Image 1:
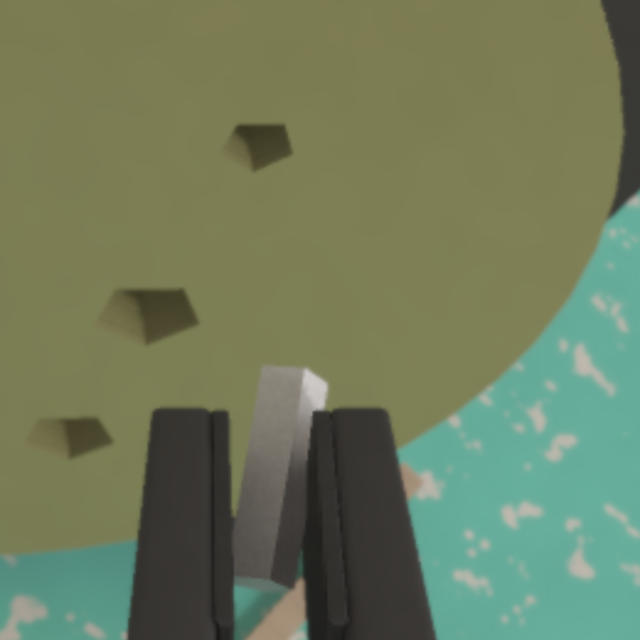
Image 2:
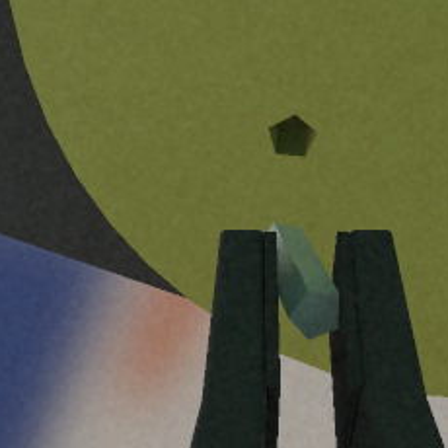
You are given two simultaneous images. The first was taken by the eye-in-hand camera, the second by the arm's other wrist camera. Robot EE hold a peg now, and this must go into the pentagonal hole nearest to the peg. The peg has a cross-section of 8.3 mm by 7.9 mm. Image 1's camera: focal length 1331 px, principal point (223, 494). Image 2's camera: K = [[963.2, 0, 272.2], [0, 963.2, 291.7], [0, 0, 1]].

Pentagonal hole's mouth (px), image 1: (257, 146)
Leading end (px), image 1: (291, 377)
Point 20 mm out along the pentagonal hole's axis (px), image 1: (272, 276)
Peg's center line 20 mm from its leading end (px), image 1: (262, 543)
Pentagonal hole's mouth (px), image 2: (292, 137)
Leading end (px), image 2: (281, 244)
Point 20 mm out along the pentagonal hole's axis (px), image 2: (289, 195)
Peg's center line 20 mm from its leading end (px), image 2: (309, 299)
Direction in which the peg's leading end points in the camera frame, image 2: [-0.20, -0.46, 0.86]
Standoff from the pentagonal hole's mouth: 34 mm
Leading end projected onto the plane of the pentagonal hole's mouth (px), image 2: (288, 137)
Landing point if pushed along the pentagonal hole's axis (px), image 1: (263, 145)

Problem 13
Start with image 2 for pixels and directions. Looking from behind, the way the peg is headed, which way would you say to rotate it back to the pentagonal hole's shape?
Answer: Clockwise.

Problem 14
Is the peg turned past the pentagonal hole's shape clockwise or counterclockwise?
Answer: counterclockwise

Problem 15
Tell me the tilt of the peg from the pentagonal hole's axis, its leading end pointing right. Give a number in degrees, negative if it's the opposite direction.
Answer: -14

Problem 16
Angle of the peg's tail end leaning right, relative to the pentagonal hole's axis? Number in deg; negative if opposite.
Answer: 14

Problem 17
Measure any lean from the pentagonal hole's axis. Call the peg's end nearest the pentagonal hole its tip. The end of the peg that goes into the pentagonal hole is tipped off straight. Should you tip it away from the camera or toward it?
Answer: toward

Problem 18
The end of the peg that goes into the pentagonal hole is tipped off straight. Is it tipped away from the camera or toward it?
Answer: away

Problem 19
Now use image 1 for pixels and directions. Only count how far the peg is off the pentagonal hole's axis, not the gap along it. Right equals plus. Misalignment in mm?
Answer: 1 mm

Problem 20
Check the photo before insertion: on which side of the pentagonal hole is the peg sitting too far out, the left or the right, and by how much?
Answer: The right, 1 mm
